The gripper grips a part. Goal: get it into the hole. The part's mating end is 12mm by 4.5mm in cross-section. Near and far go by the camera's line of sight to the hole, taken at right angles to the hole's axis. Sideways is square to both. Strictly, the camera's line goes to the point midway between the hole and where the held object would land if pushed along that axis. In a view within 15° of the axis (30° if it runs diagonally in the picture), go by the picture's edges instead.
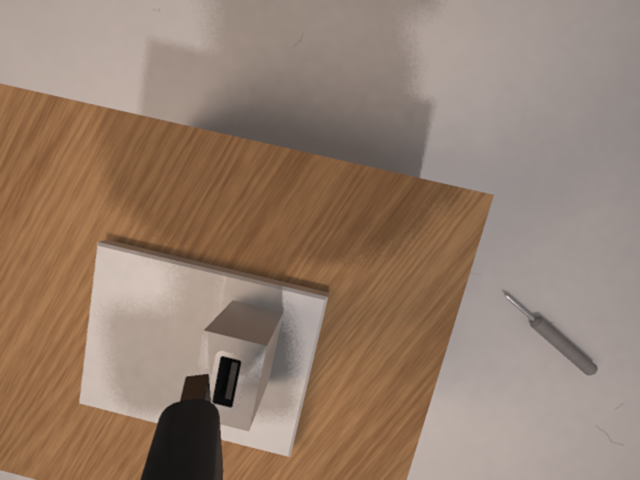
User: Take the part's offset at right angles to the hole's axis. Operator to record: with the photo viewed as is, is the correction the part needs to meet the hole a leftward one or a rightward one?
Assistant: Rightward
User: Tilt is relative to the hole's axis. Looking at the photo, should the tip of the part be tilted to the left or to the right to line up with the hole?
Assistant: To the right.
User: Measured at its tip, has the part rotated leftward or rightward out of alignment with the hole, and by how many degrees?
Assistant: Leftward, 16.0°
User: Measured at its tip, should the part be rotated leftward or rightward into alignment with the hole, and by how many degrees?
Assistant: Rightward, 16.0°
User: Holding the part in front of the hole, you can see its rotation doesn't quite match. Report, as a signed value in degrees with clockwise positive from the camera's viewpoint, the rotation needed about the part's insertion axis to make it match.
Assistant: +12.8 degrees
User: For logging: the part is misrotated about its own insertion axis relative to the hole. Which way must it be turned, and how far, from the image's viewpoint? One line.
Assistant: clockwise 12.8 degrees
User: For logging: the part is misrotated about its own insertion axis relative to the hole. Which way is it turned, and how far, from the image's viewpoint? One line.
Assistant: counterclockwise 12.8 degrees
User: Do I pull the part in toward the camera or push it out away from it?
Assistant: Push it out away from the camera, 2 mm.
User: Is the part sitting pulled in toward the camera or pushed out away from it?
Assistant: Pulled in toward the camera, 2 mm.
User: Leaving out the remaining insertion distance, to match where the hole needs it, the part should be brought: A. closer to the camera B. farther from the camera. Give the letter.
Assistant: B
